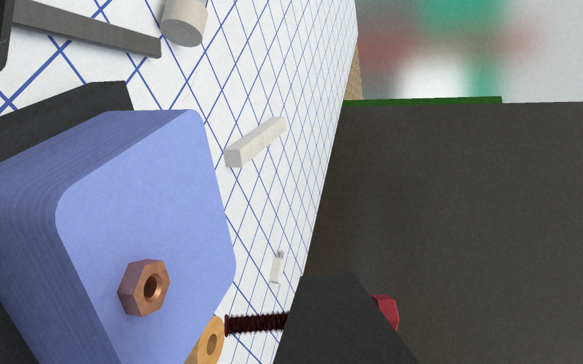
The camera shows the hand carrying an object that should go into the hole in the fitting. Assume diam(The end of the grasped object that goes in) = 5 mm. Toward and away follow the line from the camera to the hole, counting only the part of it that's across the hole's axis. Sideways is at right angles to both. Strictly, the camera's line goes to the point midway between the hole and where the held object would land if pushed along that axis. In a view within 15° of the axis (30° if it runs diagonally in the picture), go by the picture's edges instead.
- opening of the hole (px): x=153, y=287
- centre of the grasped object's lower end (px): x=224, y=325
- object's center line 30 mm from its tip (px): x=358, y=315
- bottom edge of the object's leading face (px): x=225, y=337
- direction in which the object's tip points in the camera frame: [-0.99, 0.04, -0.11]
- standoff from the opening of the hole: 30.2 mm
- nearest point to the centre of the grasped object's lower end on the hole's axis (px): x=252, y=302
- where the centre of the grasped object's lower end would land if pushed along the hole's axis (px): x=113, y=306
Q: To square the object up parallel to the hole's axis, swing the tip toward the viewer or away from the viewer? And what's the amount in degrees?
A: away, 22°
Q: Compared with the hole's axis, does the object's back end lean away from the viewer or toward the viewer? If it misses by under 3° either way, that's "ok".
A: away
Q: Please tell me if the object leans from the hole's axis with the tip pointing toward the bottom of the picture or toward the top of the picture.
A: down
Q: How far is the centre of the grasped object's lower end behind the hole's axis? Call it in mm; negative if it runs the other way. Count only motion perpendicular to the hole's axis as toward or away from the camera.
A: -13.5
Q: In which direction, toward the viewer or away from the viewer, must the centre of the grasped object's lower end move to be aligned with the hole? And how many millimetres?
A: away, 13.5 mm
